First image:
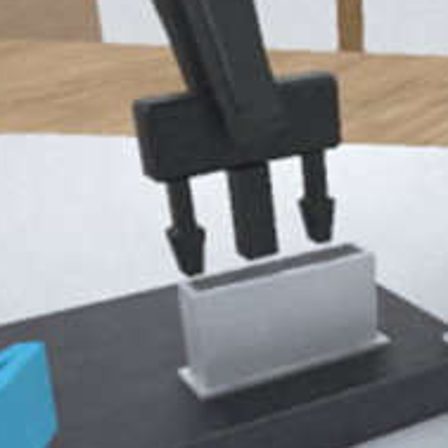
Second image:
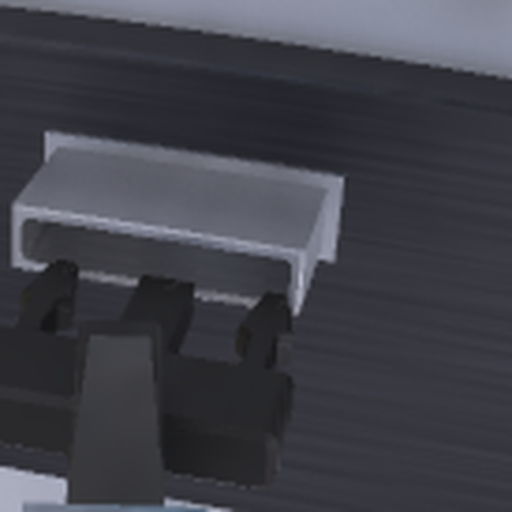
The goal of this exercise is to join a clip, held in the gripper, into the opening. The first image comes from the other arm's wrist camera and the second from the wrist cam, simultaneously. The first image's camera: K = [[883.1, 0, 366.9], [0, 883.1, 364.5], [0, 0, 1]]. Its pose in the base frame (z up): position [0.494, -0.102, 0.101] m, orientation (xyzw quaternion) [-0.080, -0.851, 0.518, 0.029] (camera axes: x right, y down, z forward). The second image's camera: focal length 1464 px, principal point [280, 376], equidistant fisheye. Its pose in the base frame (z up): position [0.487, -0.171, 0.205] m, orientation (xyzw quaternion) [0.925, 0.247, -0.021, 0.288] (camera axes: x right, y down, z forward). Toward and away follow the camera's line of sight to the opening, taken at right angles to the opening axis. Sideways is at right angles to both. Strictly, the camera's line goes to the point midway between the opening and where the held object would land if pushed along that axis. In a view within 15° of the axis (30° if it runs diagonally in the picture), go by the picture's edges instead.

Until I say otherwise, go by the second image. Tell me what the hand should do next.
Move the clip 4 mm to the left and 3 mm toward the viewer. Then slide it straight in.
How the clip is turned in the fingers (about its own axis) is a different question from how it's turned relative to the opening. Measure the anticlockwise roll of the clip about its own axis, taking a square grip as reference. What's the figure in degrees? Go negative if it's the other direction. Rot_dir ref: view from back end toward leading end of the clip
0
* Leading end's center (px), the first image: [258, 255]
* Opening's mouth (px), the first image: [278, 266]
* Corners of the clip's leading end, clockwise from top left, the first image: [178, 270], [321, 234], [333, 241], [188, 278]
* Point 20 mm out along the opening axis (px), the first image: [270, 170]
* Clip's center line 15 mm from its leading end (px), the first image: [249, 184]
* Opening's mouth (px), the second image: [153, 260]
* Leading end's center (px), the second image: [168, 294]
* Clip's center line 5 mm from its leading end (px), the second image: [160, 312]
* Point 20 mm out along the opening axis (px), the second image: [112, 334]
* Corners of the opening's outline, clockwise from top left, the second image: [21, 216], [293, 260], [288, 304], [21, 260]
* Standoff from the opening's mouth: 2 mm
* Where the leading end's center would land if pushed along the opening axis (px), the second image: [171, 288]
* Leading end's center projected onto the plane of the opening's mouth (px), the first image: [258, 263]
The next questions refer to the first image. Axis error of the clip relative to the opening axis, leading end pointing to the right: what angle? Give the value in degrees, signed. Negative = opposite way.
1
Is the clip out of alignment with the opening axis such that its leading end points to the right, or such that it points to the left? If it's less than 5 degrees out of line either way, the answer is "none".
none
